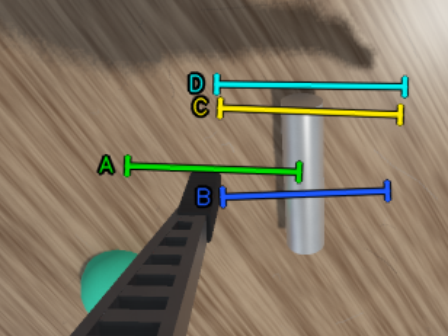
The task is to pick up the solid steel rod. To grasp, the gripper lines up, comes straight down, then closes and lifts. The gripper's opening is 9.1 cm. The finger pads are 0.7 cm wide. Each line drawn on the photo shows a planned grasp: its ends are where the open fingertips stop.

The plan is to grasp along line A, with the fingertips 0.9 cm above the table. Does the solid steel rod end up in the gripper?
No.
